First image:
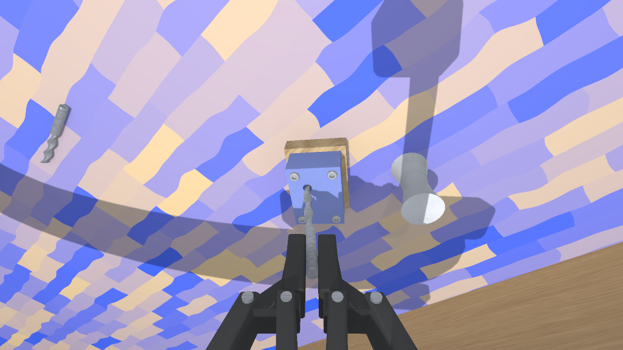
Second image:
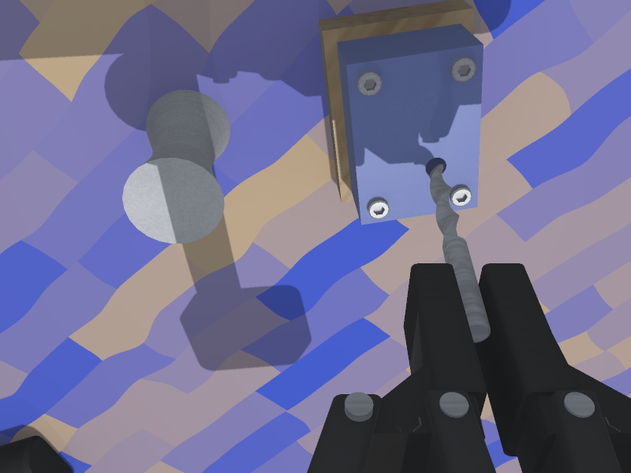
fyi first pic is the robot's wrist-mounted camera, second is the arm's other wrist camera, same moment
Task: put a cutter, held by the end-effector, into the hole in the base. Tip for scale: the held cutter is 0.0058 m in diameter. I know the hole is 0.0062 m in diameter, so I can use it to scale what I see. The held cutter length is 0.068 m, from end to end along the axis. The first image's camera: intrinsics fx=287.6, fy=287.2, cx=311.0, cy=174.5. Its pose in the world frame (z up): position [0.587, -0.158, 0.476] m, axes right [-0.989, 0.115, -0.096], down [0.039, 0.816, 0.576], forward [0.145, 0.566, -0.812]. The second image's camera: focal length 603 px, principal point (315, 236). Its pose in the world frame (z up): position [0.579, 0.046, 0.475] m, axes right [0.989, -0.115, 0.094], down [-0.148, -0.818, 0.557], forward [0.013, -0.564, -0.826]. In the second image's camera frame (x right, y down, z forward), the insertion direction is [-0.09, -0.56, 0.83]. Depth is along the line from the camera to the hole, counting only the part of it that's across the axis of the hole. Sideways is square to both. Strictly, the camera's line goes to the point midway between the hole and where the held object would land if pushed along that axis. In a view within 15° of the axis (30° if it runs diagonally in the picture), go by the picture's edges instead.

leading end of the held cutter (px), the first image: (307, 188)
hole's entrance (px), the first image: (307, 188)
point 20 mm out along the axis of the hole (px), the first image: (303, 207)
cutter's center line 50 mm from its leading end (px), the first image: (311, 246)
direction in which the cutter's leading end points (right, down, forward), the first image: [-0.05, -0.58, 0.81]
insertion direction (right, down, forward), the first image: [0.10, -0.58, 0.81]
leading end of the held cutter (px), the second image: (436, 171)
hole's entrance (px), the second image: (435, 167)
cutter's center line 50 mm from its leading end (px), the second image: (462, 277)
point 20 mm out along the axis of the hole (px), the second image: (455, 202)
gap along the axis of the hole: 1 mm
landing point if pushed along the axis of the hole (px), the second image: (435, 169)
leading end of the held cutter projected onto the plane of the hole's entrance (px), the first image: (307, 187)
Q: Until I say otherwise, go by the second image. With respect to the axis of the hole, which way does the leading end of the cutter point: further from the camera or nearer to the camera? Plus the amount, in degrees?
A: further, 5 deg
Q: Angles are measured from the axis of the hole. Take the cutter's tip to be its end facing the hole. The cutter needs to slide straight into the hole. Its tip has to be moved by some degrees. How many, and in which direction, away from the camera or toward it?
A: 5 degrees, toward the camera.
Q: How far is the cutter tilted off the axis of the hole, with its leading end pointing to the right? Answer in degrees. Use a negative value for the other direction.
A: 7
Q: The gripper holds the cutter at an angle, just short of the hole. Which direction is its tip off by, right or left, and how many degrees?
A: Right, 7 degrees
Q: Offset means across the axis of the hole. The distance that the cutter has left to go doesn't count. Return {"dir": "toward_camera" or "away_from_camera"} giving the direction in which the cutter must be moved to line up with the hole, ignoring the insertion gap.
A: {"dir": "toward_camera"}
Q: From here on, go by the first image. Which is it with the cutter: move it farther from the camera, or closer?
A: Move it farther from the camera, 1 mm.
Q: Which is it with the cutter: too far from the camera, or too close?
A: Too close to the camera, 1 mm.
